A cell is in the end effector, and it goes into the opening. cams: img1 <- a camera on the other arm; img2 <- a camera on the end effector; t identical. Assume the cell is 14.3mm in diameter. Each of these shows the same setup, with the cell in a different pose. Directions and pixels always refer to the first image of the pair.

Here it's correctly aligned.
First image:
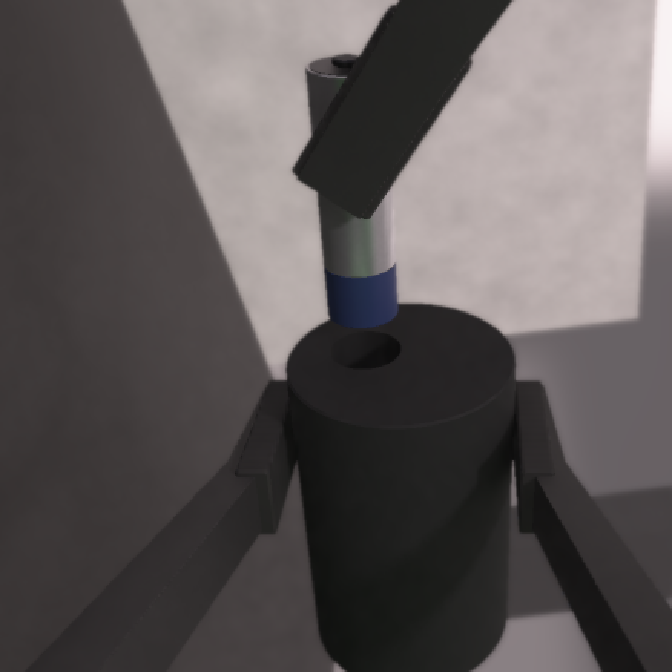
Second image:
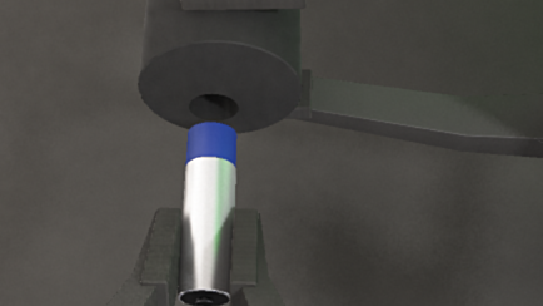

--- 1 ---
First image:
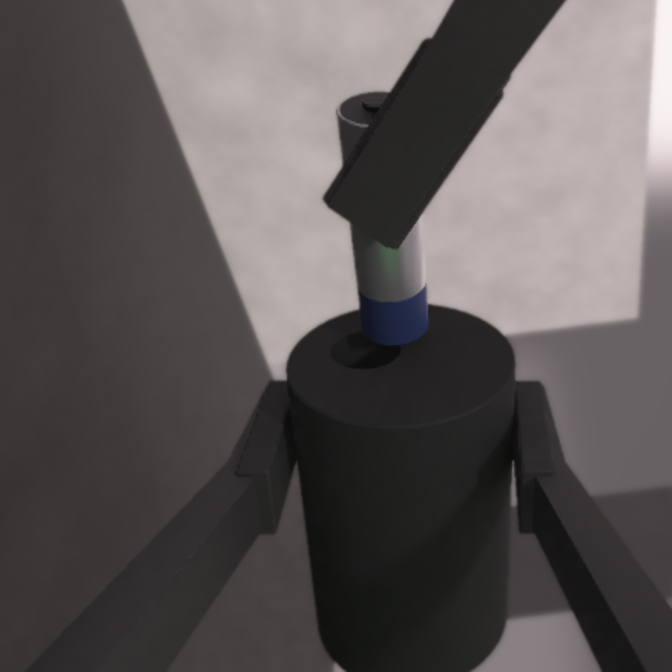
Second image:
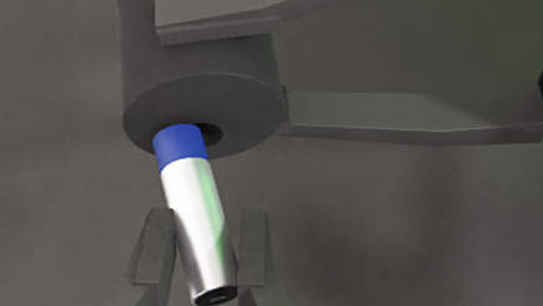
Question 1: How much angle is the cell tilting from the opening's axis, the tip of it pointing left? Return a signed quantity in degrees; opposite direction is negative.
-2
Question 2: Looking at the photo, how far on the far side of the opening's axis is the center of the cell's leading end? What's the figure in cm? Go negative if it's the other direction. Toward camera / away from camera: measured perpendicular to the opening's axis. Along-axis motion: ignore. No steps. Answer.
0.51
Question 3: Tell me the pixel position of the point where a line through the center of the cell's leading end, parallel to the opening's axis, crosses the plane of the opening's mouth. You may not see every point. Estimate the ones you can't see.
(395, 335)
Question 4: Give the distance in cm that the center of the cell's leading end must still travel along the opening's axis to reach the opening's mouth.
0.25 cm

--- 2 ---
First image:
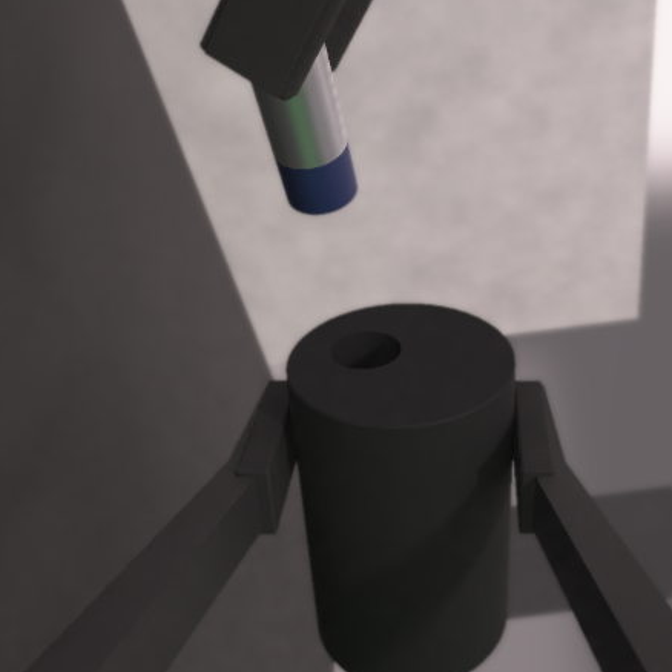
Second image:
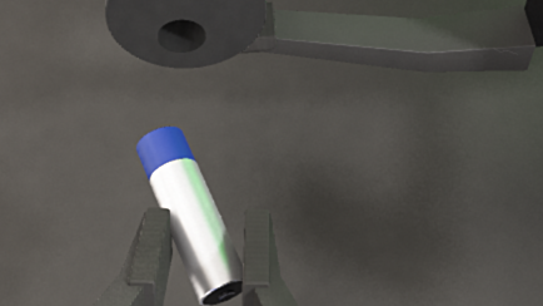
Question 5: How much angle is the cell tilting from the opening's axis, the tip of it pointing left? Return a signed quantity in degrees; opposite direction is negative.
-8
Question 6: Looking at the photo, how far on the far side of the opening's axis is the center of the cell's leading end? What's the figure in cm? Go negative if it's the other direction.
1.06
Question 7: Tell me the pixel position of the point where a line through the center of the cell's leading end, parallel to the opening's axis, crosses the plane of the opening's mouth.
(334, 326)
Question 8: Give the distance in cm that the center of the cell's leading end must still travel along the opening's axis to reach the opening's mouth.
3.11 cm

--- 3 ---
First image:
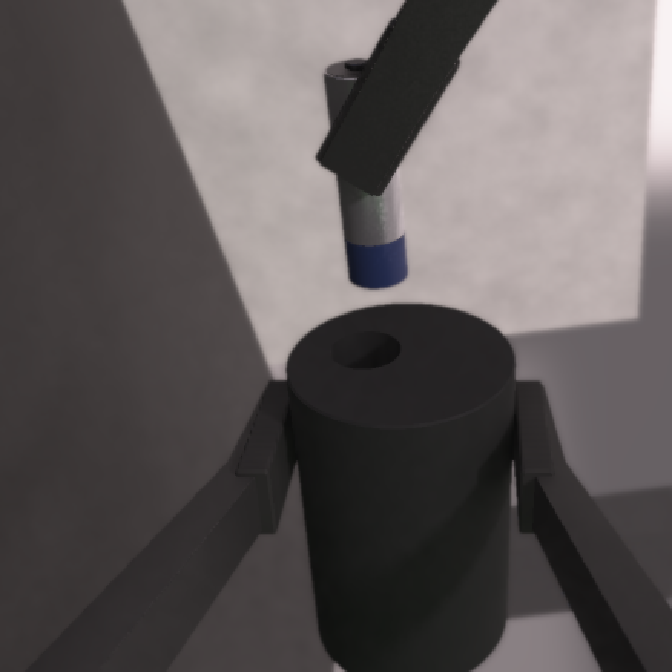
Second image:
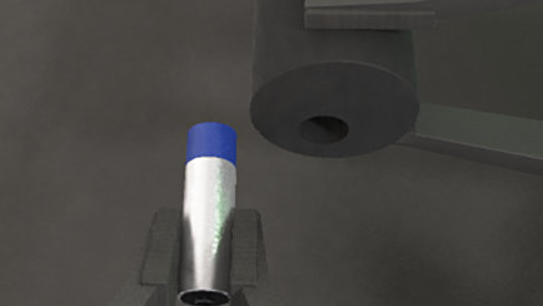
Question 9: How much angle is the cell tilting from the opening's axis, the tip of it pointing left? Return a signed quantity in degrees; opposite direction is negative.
-2
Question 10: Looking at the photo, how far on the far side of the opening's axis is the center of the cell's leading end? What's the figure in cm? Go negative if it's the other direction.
3.21
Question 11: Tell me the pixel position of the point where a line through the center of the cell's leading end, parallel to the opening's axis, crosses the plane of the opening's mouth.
(378, 277)
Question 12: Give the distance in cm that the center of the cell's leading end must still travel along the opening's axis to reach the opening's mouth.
0.04 cm

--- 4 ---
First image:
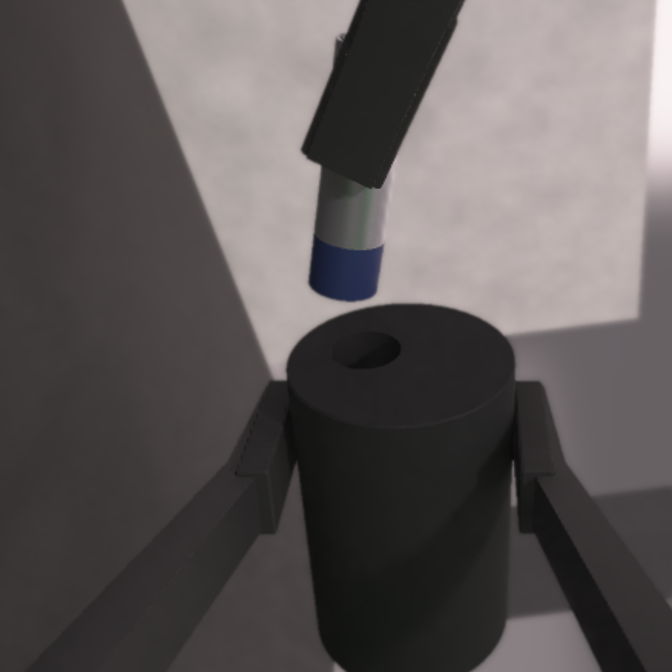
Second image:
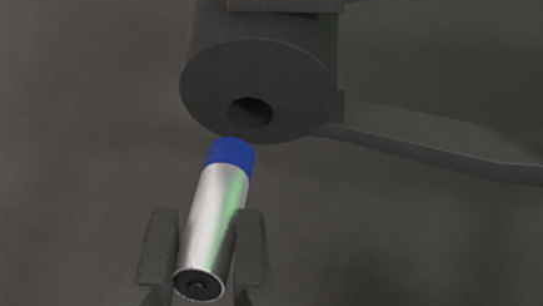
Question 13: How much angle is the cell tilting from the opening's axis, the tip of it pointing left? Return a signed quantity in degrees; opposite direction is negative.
11
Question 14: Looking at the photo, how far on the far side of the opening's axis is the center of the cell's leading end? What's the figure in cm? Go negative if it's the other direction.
0.55
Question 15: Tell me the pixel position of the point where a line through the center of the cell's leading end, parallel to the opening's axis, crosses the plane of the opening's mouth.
(346, 337)
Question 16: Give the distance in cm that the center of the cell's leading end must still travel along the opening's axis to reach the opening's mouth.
1.21 cm

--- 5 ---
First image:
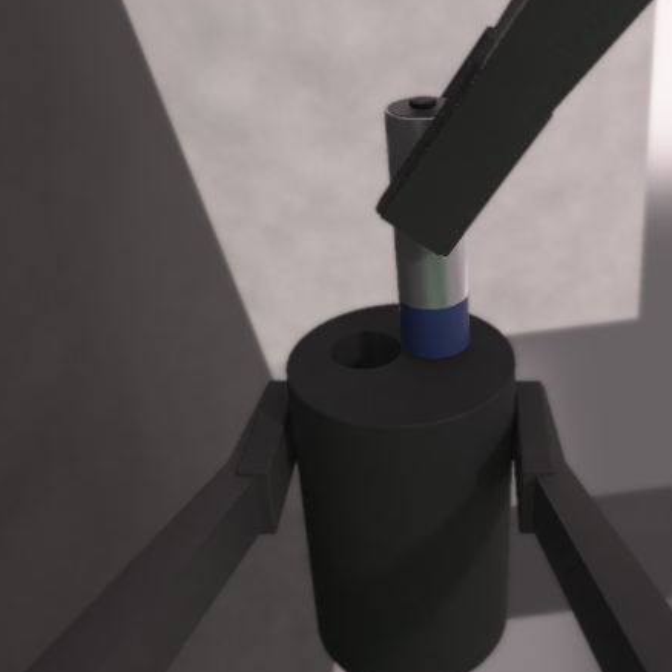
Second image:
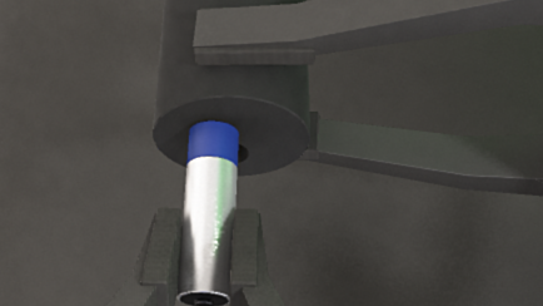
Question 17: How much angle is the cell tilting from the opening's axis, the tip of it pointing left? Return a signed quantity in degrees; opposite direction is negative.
-2
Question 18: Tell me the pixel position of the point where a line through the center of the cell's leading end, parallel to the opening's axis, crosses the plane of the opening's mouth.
(436, 346)
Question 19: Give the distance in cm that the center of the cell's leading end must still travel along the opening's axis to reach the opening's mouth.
0.11 cm
